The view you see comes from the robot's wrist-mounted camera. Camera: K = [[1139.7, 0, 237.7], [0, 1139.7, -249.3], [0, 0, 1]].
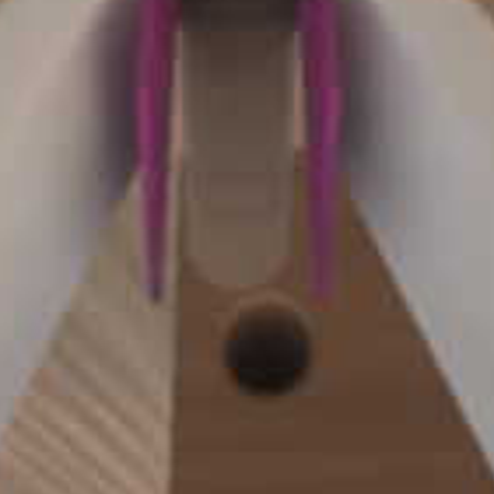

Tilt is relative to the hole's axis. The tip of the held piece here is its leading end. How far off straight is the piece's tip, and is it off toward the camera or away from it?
10°, toward the camera
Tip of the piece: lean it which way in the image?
Right
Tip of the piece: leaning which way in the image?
Left
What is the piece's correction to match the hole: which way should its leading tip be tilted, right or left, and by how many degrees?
Right, 4 degrees
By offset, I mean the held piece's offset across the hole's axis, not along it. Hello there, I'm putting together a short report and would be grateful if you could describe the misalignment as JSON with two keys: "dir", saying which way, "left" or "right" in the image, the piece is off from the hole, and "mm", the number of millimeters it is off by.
{"dir": "left", "mm": 2.3}
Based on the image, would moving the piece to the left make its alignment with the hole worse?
Yes
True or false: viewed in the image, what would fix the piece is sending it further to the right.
True
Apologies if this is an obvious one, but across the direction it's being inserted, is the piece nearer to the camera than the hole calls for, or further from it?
nearer
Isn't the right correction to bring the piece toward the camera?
No
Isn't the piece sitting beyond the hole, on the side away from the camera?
No
